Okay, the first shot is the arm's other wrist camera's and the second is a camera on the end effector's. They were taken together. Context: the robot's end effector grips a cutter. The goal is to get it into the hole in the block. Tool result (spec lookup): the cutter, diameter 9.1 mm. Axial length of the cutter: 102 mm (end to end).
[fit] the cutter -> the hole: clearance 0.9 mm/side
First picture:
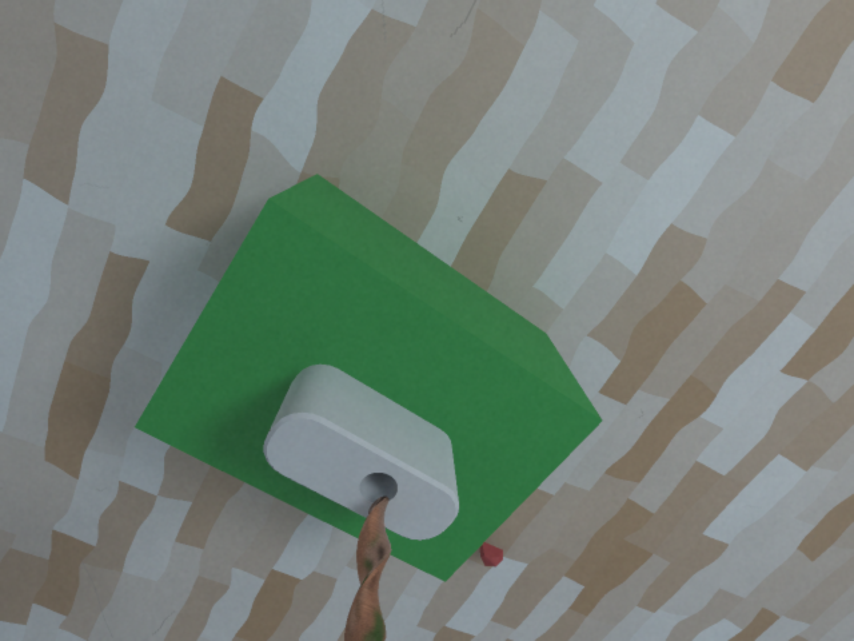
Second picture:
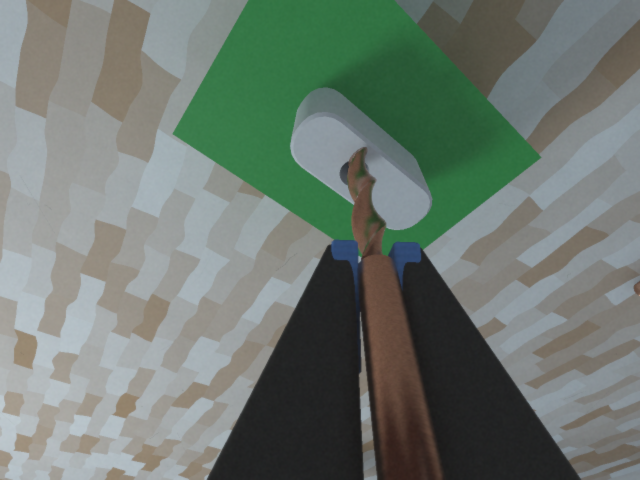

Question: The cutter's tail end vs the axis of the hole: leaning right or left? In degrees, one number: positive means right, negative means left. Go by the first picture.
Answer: -1

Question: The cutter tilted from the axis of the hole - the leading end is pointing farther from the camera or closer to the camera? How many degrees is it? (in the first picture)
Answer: 0°

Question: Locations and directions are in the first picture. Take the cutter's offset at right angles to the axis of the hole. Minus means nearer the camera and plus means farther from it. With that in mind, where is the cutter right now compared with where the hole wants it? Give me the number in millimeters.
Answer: +6.6 mm

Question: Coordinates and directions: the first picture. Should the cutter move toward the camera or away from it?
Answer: toward

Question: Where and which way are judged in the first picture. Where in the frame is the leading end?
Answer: (378, 506)

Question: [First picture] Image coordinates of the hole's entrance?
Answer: (378, 488)

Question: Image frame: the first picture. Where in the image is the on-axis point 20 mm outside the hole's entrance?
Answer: (373, 544)

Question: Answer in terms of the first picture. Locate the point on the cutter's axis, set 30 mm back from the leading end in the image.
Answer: (368, 600)

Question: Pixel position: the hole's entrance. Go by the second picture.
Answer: (354, 173)

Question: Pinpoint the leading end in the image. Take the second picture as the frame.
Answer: (357, 156)

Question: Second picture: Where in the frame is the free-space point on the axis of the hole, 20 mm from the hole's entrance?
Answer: (358, 203)

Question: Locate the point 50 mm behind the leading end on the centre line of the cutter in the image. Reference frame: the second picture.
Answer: (373, 249)

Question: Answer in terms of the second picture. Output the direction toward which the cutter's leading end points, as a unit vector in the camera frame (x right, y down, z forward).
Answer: [0.00, -0.62, 0.78]

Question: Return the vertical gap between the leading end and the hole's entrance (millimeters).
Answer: 0.2 mm

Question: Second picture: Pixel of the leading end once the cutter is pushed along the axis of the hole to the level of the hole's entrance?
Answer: (357, 156)

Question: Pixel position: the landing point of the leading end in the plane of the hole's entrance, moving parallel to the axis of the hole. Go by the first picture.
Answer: (378, 506)

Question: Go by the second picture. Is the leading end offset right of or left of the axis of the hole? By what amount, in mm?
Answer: right, 1.9 mm

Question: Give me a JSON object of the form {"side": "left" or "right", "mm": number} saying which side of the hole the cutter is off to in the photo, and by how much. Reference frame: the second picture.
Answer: {"side": "right", "mm": 1.9}
